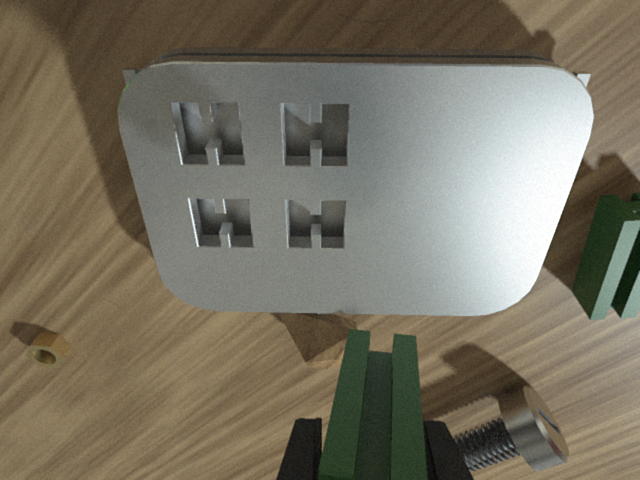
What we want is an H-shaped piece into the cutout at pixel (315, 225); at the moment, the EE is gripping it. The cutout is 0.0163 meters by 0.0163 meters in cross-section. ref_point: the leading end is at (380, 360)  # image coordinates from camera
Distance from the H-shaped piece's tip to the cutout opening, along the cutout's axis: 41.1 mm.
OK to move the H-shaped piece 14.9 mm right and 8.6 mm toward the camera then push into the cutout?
Not yet. That move goes the wrong way. Tilt the H-shaped piece's tail end 7° right and 19° away from the camera, pivoting on its leading end. Move the H-shaped piece 14.9 mm left and 8.6 mm toward the camera. Then guide it straight in.
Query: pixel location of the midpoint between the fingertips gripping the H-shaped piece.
(368, 425)
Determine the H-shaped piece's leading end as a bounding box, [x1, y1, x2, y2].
[348, 330, 413, 389]
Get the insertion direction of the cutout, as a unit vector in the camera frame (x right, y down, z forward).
[0.02, -0.58, 0.81]
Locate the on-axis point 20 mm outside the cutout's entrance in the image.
(313, 270)
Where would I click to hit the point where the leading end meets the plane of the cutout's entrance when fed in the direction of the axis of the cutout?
(368, 248)
